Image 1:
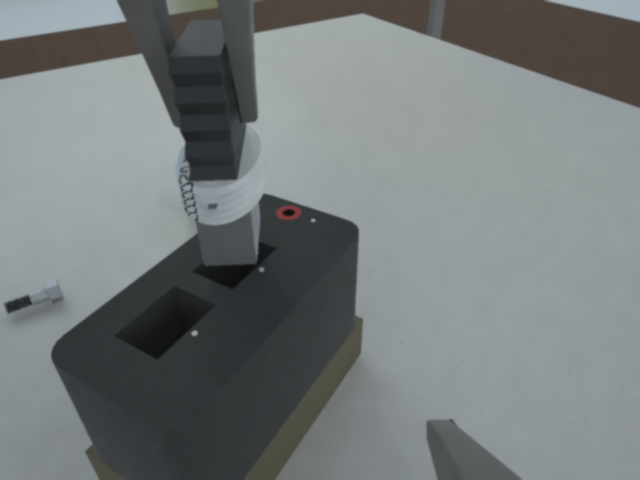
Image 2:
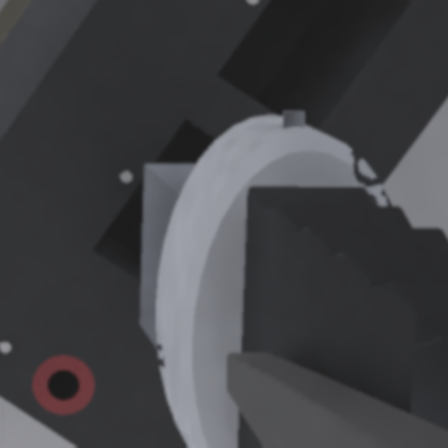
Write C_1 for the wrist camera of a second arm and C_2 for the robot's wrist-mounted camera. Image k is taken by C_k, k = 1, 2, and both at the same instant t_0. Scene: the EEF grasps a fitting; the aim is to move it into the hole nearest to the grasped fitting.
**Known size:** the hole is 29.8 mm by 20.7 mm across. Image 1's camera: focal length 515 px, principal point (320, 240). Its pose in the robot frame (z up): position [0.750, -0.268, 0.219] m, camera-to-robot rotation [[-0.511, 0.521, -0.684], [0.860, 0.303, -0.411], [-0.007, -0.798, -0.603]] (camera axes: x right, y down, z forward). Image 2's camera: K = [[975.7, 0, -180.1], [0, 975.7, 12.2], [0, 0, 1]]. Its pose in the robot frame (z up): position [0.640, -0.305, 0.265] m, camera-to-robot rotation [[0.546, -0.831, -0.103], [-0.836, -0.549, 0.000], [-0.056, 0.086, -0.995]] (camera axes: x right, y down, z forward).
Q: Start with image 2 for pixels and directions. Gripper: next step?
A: Twist the fitting 33° clockwise, as seen from its rear end. Shift the fitting 3.1 mm up in the image. Then push it straight in.

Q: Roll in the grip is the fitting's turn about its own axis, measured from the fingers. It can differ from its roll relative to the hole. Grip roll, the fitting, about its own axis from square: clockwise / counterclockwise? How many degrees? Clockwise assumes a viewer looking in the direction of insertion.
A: 0°
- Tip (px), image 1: (234, 243)
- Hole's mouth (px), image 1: (235, 259)
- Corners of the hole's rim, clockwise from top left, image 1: (191, 271), (237, 233), (277, 247), (232, 289)
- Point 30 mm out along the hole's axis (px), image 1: (227, 197)
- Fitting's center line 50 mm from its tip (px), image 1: (217, 128)
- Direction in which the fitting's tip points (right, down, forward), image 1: [0.02, 0.80, 0.60]
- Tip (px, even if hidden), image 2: (197, 242)
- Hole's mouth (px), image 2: (185, 215)
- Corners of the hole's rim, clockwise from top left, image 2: (185, 118), (280, 180), (185, 311), (92, 250)
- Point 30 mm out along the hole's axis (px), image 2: (247, 272)
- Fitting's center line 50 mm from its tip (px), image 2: (329, 371)
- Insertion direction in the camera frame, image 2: [0.06, -0.09, 0.99]
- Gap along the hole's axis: 6.0 mm
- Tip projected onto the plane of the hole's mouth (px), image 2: (186, 232)
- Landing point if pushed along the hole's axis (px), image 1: (235, 254)
